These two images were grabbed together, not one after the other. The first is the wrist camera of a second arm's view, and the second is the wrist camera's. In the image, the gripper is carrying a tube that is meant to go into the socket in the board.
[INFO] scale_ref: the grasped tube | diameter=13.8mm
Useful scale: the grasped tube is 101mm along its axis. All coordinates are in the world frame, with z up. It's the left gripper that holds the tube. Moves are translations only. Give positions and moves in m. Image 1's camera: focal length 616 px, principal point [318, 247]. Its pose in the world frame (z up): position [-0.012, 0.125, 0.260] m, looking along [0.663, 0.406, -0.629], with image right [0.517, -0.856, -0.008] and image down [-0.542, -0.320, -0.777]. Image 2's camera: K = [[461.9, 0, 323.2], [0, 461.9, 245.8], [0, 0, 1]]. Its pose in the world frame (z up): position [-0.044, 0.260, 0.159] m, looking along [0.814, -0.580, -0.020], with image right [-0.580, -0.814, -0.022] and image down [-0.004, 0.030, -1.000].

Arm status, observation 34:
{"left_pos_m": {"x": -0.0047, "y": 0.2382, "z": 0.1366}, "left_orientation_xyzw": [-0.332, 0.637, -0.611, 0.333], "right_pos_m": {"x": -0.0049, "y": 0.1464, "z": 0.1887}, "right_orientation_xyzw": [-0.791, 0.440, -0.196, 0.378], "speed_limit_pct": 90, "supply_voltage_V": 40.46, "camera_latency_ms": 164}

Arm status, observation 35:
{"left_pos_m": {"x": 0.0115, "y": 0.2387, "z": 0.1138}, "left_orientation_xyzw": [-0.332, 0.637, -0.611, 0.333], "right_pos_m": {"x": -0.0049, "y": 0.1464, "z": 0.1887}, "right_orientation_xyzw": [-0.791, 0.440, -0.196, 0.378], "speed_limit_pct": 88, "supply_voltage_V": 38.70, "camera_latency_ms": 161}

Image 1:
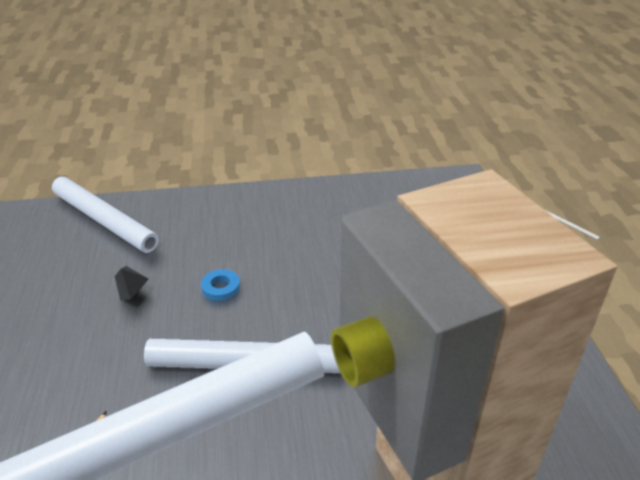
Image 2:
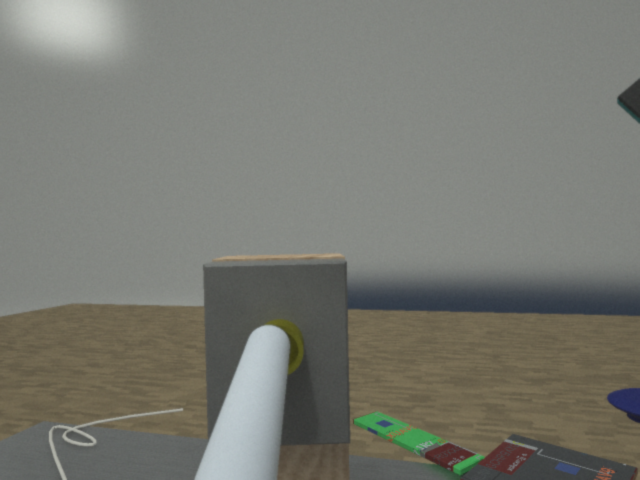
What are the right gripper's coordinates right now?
{"x": -0.0049, "y": 0.1464, "z": 0.1887}
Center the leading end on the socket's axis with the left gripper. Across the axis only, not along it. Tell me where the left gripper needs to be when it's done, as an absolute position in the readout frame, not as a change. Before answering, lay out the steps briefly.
Now at {"x": 0.0115, "y": 0.2387, "z": 0.1138}
Move by {"x": -0.0012, "y": -0.0017, "z": -0.0040}
x: 0.0115 - 0.0012 = 0.0103
y: 0.2387 - 0.0017 = 0.2370
z: 0.1138 - 0.0040 = 0.1098
=> {"x": 0.0103, "y": 0.2370, "z": 0.1098}
